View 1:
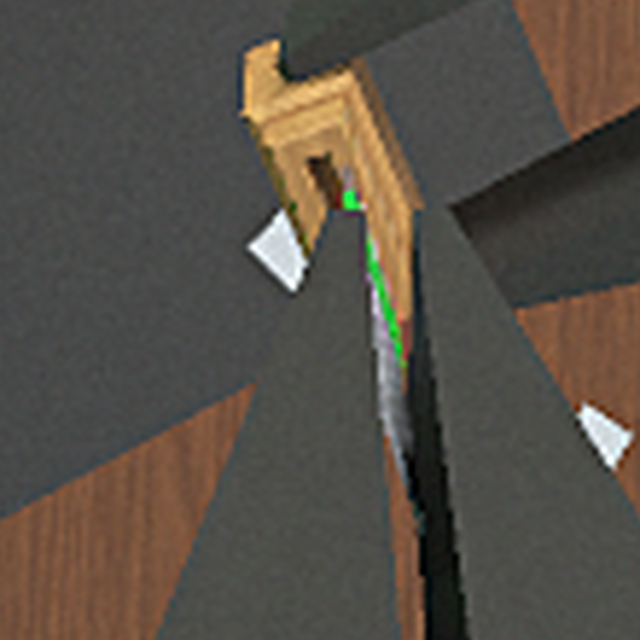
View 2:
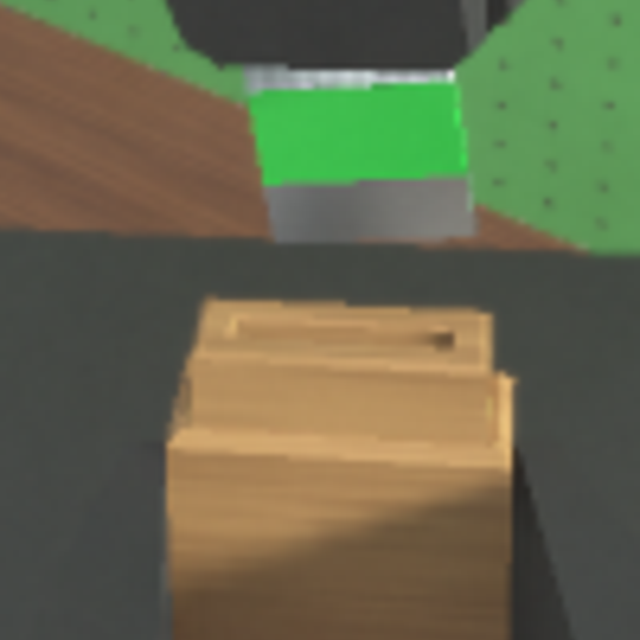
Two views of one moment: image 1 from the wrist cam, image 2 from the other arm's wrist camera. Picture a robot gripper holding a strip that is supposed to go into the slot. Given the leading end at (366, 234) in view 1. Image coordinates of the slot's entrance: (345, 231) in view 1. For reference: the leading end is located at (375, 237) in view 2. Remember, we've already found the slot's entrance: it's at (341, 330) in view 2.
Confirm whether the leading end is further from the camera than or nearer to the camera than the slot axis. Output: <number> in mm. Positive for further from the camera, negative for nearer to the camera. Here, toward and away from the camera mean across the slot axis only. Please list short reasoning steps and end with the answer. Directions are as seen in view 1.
View 1: leading end at (366, 234), slot at (345, 231)
View 2: leading end at (375, 237), slot at (341, 330)
Let g be the gap along the axis, d the offset away from view 1's camera, and s the offset to the right in view 1
s ≈ 1.6 mm
In view 1 it looks 0.3 mm out along the axis: 0.37 g + 0.93 d - 0.01 s = 0.3
In view 2 it looks 5.4 mm out along the axis: 0.84 g + 0.2 d - 0.5 s = 5.4
Solving: g = 8.1 mm, d = -2.9 mm
=> -2.9
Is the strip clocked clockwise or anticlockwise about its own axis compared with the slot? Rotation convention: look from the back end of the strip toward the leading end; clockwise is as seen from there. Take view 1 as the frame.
Clockwise
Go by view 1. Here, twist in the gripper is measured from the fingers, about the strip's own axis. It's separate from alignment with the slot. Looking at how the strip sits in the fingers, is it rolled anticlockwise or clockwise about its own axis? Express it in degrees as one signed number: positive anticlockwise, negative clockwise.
16
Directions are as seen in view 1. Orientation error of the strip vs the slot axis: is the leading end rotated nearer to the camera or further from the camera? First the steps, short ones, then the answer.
If it were straight, the strip would be seen about 22° from end-on
It's seen about 30° from end-on
Its back end leans 30 - 22 = 8° further from the camera, so its leading end points nearer to the camera
=> Nearer
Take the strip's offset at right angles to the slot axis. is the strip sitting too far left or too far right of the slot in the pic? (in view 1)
too far right
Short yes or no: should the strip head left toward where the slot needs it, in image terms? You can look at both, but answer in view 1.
Yes
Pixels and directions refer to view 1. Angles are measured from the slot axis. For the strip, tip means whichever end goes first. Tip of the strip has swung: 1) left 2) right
1
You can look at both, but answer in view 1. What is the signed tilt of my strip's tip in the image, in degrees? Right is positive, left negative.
-2°
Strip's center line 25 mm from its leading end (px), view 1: (395, 428)
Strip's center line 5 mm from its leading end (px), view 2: (362, 161)
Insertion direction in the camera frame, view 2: [0.04, 0.93, 0.36]
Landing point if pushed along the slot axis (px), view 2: (375, 354)
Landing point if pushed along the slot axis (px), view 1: (363, 196)
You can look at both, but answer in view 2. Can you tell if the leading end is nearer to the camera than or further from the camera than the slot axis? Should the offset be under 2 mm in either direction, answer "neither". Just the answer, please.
Nearer
